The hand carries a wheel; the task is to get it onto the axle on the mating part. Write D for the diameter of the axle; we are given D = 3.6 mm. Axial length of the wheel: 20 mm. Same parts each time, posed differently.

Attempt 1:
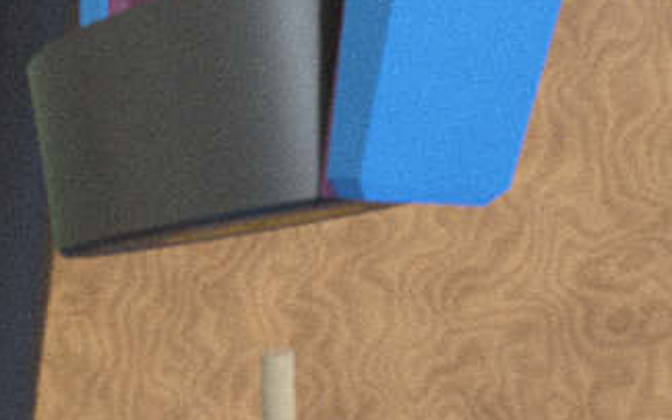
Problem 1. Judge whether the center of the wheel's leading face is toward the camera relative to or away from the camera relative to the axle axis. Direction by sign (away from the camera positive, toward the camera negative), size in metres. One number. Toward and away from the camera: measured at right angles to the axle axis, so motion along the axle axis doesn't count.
0.0017
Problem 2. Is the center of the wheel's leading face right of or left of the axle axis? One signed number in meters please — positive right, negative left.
-0.0013
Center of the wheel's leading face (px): (260, 225)
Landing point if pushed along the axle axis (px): (264, 348)
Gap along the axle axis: 0.0138 m

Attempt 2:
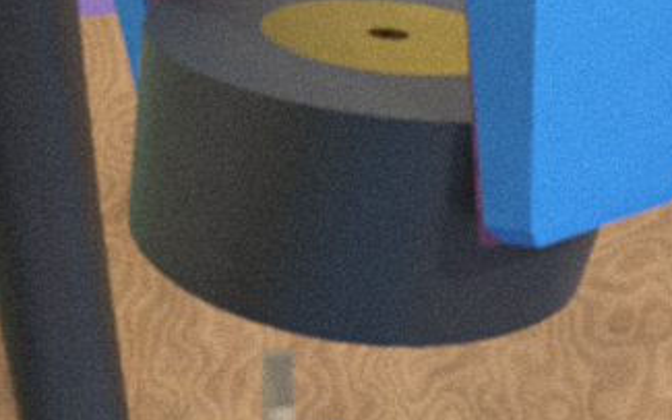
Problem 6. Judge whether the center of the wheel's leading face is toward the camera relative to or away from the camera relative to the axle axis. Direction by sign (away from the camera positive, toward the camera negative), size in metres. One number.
-0.0041
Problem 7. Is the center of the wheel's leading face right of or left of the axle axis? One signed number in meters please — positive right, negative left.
0.0074
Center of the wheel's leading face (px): (345, 237)
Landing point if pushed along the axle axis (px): (346, 359)
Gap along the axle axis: 0.0129 m

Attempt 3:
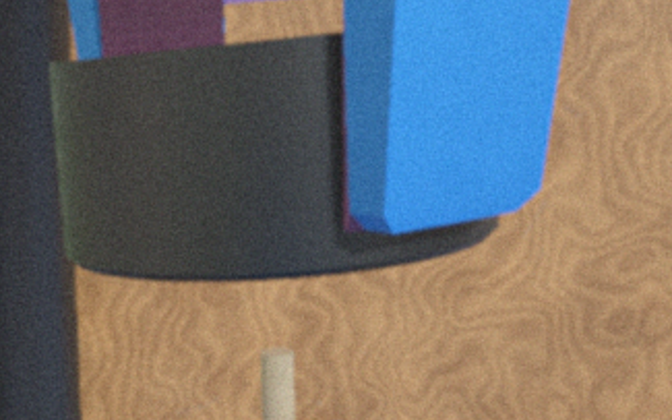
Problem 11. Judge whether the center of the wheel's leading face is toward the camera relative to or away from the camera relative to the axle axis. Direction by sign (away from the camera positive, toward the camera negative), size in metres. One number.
0.0000
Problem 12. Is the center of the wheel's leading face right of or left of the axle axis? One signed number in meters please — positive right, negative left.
0.0000
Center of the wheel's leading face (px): (273, 240)
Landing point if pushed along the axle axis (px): (276, 352)
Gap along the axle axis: 0.0124 m

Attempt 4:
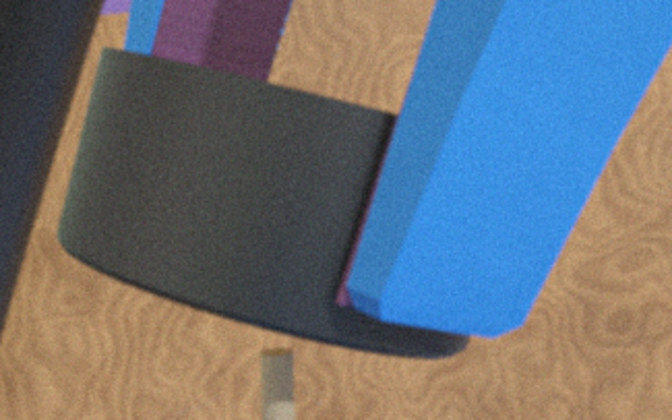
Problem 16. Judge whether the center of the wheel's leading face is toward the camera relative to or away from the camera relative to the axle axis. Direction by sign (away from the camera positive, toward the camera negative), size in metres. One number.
-0.0014
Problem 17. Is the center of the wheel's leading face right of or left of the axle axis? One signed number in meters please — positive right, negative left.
-0.0021
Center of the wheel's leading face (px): (254, 291)
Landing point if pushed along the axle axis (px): (256, 356)
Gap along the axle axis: 0.0072 m

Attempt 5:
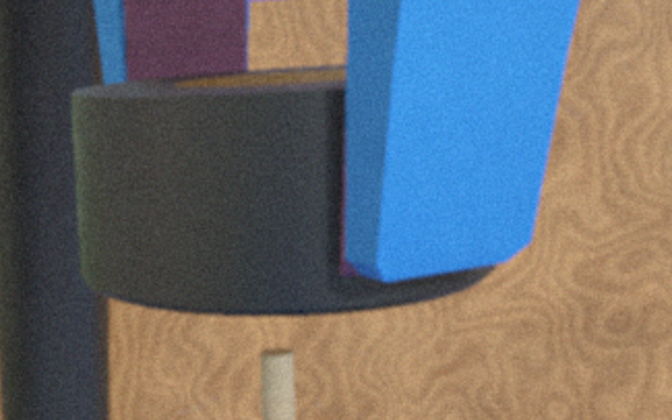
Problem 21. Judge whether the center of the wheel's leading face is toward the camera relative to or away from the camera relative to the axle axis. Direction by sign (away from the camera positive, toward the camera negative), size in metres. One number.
0.0042
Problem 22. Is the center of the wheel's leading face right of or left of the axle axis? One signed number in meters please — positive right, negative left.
0.0007
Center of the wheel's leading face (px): (280, 268)
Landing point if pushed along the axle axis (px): (282, 342)
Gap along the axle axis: 0.0085 m

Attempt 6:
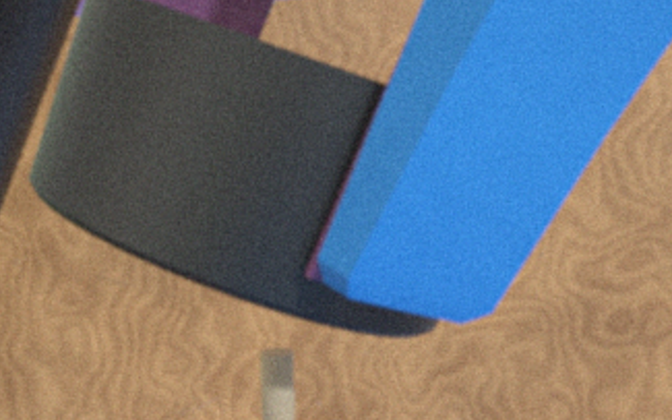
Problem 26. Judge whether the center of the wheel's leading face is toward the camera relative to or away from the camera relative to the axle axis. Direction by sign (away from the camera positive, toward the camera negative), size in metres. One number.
-0.0036
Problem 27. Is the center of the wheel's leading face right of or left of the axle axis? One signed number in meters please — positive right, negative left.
-0.0048
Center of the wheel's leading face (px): (227, 250)
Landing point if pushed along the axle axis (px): (232, 362)
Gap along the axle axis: 0.0123 m

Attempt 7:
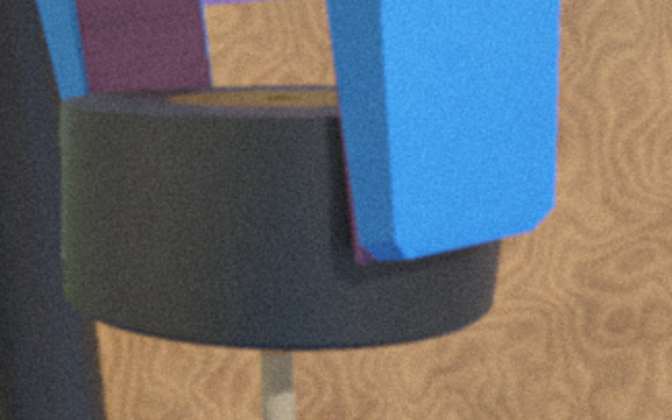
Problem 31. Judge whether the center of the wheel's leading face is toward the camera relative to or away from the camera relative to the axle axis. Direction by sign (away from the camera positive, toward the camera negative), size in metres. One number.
-0.0016
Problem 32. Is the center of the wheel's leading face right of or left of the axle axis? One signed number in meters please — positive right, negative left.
-0.0006
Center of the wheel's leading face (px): (269, 295)
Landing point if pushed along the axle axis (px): (271, 356)
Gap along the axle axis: 0.0068 m

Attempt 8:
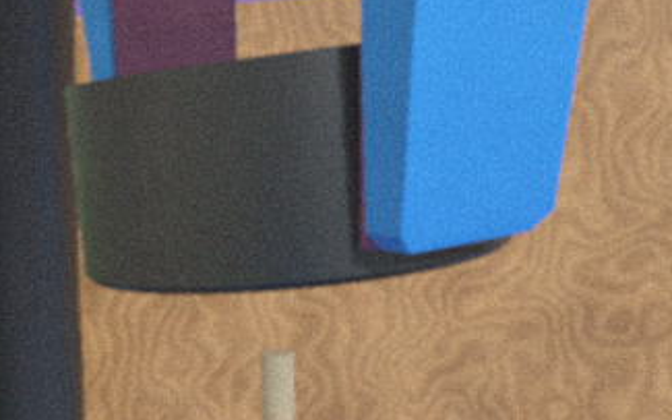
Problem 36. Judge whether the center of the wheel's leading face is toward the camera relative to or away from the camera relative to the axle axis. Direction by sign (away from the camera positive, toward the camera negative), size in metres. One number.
0.0011
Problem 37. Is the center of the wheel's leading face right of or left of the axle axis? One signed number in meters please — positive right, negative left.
0.0017
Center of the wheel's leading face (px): (289, 256)
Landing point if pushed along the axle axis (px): (291, 348)
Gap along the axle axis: 0.0104 m
